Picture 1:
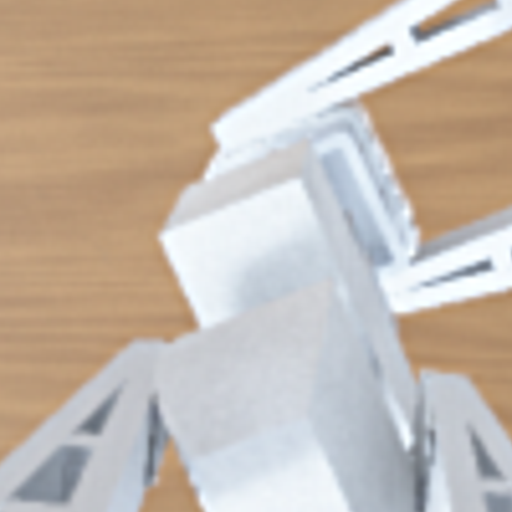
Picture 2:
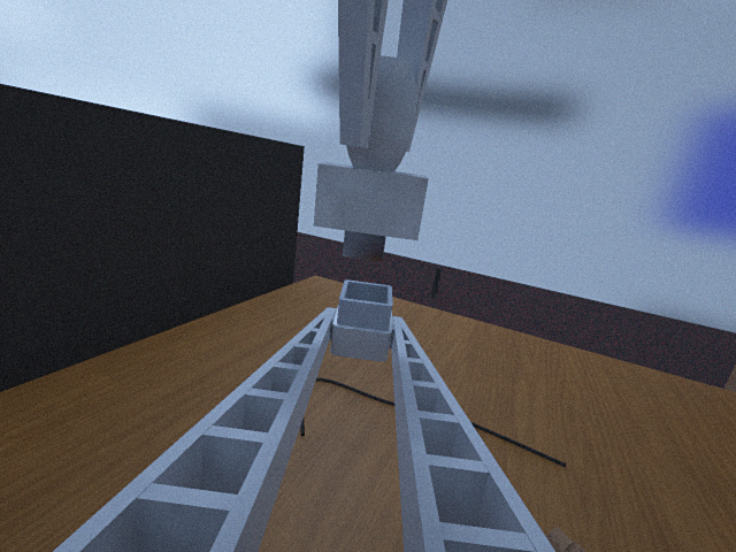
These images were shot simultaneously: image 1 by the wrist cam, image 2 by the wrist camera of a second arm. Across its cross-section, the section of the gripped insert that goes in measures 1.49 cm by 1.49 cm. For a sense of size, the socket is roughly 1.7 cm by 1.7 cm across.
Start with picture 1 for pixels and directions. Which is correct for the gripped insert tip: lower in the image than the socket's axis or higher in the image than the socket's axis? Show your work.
Tip at [316, 285], socket at [309, 231]
Gap along the axis ≈ 15.8 mm
Pushed straight in, it lands at [319, 252]
Its miss has a component of 21.2 px down in the image
Scale that way ≈ 7.41 px/mm
Offset = 21.2 / 7.41 = 2.9 mm
Answer: Lower
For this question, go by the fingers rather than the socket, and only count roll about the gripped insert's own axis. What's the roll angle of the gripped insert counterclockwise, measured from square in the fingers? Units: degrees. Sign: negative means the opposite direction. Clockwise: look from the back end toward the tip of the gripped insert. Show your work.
Across its tip, its midline runs from [263, 306] to [370, 264]
Square in the fingers, that would run from [258, 278] to [374, 292]
So it's rolled about 29° counterclockwise
Answer: 29
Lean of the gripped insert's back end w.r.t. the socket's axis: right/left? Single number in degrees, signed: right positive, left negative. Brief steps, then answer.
Tip at [316, 285]
50 mm back along its center line: [292, 440]
If it were straight, that would be at [304, 435]
The difference has a component of 11.9 px left
At about 10.96 px/mm, that's 11.9 / 10.96 = 1.1 mm
Its back end leans asin(1.1 / 50) = 1° that way, so its tip points right
Answer: -1
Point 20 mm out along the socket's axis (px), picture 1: [305, 271]
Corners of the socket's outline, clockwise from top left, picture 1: [223, 200], [341, 146], [395, 261], [279, 313]
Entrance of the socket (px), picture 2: [367, 292]
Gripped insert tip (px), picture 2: [364, 253]
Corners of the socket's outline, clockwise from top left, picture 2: [348, 281], [388, 286], [388, 303], [343, 298]
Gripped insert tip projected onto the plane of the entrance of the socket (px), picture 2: [359, 291]
